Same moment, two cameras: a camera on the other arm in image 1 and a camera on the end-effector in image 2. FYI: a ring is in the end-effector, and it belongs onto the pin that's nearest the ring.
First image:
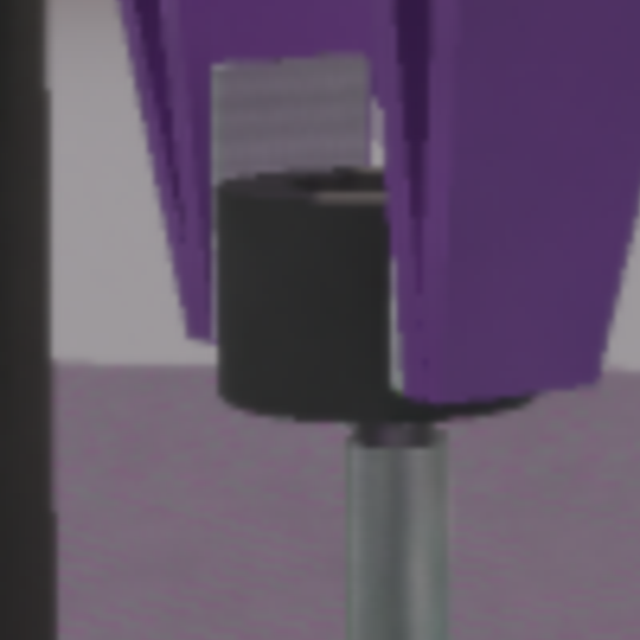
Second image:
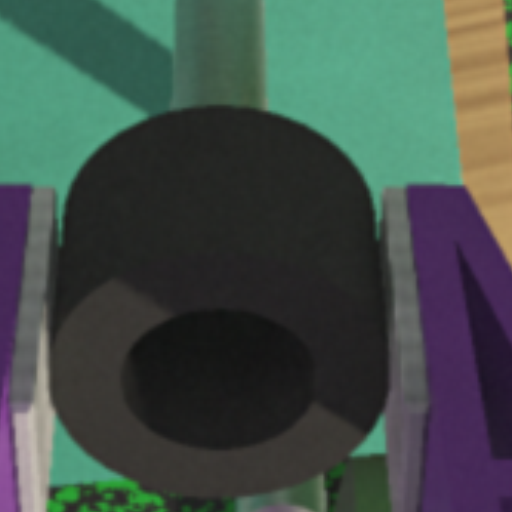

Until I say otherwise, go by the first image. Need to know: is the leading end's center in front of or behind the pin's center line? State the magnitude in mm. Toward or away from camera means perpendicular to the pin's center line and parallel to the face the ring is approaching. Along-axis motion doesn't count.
In front, 1.0 mm
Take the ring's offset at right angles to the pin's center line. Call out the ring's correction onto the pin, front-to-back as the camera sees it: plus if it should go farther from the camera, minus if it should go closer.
+1.0 mm
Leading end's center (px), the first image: (377, 395)
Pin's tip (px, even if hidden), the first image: (397, 418)
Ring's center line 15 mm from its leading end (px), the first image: (377, 191)
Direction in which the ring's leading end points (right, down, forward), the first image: [0.04, 0.98, 0.20]
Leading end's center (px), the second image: (219, 226)
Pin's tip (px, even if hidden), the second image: (219, 227)
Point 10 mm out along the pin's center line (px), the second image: (219, 321)
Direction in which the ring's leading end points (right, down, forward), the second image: [0.00, -0.56, 0.83]
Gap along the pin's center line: 1.9 mm
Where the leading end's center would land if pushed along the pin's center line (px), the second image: (219, 209)
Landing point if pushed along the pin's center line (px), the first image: (377, 420)
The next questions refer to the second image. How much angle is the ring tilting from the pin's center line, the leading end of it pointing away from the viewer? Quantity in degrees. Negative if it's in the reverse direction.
0.0
